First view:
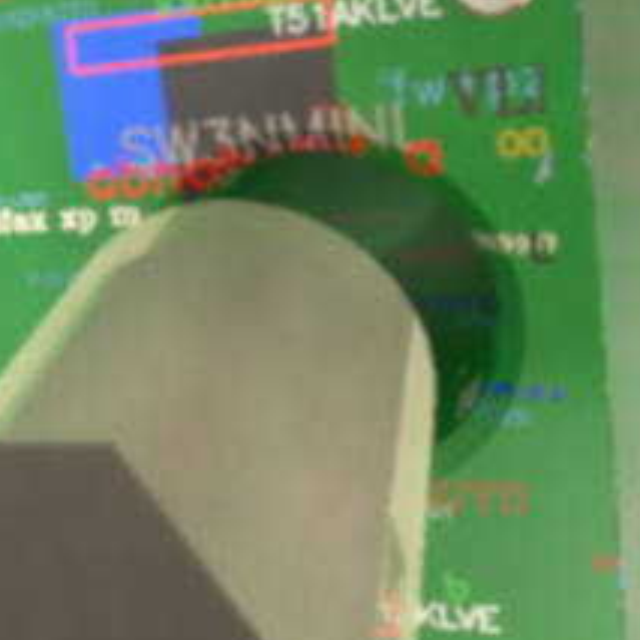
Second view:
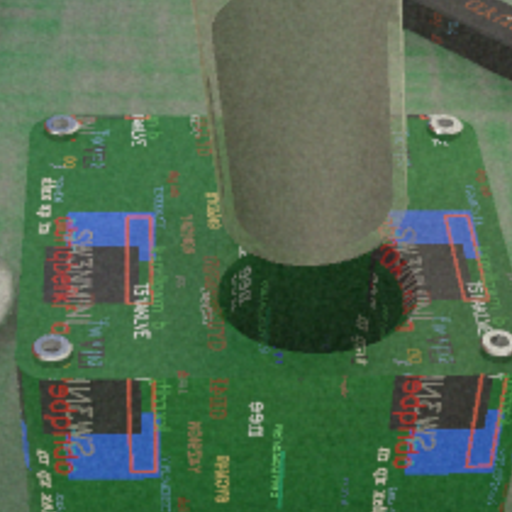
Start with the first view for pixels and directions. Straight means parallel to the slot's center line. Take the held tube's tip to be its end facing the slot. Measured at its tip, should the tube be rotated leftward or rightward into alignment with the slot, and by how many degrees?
Rightward, 5°
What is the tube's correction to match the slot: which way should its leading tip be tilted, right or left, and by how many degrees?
Right, 5 degrees
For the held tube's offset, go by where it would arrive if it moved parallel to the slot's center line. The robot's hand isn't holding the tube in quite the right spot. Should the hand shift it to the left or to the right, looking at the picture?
It should shift it to the right.
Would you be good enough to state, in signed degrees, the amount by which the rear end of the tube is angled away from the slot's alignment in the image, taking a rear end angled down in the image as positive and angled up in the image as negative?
+7°
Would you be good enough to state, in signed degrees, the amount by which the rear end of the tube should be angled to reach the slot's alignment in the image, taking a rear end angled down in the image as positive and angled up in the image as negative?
-7°
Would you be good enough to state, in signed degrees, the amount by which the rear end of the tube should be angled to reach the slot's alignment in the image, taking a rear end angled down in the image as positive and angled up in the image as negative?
-7°
